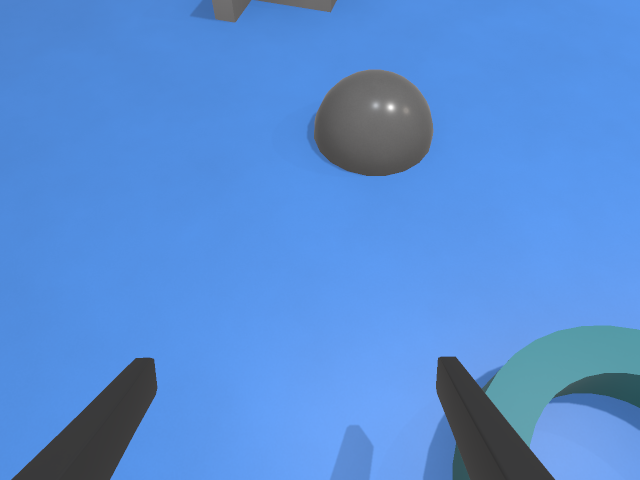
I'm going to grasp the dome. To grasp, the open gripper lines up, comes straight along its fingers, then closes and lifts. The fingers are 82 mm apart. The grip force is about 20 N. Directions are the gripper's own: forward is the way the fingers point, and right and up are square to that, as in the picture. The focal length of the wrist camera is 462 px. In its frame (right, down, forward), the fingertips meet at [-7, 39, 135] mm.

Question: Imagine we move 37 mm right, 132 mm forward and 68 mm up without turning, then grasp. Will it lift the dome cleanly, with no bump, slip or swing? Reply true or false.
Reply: true

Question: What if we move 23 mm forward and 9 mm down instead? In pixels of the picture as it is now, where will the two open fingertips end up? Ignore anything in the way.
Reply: [181, 359] and [418, 358]

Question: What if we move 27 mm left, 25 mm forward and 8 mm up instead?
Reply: [99, 312] and [341, 311]

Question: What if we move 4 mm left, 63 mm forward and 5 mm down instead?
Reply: [199, 302] and [391, 301]

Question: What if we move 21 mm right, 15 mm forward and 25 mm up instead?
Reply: [231, 274] and [496, 273]
